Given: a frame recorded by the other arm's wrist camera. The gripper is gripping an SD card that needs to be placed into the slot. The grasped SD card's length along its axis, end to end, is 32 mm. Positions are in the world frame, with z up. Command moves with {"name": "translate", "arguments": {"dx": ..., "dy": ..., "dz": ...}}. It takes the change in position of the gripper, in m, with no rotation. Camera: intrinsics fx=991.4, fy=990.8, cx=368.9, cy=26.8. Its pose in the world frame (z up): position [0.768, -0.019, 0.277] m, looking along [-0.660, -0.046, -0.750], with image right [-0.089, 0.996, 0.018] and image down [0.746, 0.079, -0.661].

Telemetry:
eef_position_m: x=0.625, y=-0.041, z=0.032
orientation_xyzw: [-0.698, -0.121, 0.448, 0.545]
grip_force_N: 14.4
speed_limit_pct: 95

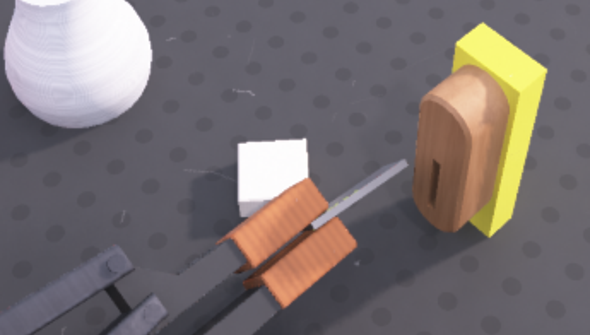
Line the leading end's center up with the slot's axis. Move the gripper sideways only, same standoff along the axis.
{"name": "translate", "arguments": {"dx": 0.008, "dy": 0.009, "dz": -0.001}}

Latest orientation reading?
[-0.698, -0.121, 0.448, 0.545]
